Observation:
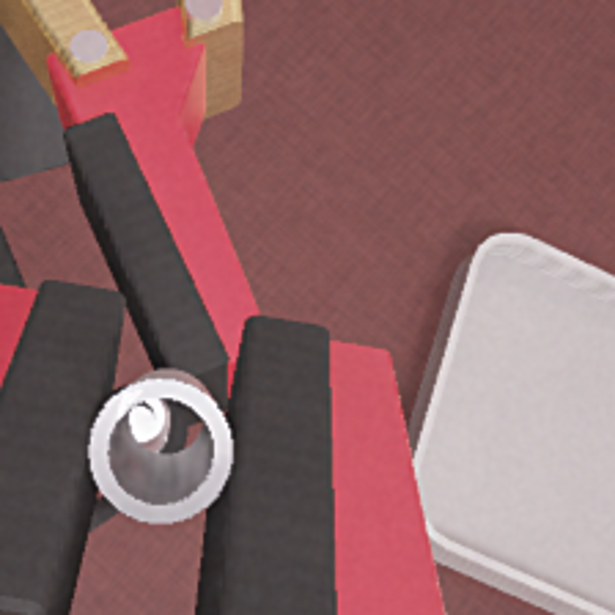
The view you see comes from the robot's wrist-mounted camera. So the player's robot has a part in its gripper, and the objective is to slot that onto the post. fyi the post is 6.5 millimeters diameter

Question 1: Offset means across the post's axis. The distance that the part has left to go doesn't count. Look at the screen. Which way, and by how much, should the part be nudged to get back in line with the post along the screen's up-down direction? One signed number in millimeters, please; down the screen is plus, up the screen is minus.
-1 mm

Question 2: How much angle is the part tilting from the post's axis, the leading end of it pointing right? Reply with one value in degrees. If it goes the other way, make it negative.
2

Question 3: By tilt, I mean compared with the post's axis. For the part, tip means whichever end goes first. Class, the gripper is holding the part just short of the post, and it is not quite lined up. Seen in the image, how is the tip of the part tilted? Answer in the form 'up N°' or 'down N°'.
up 11°

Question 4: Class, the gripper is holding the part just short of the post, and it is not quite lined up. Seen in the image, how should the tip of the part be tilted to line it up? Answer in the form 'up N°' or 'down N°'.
down 11°
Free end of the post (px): [139, 416]
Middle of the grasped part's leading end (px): [166, 417]
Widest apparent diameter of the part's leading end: 98 px
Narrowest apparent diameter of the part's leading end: 96 px
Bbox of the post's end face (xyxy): [113, 391, 164, 441]
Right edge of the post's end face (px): [164, 416]
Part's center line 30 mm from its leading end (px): [162, 441]
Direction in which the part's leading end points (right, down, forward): [-0.05, 0.08, 1.00]
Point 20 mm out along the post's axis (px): [138, 385]

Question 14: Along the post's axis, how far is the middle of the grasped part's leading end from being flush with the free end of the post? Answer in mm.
Can't tell exactly from nearly end-on: roughly 2 to 16 mm. A side view would settle it.
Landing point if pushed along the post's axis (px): [165, 427]
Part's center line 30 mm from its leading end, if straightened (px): [175, 363]
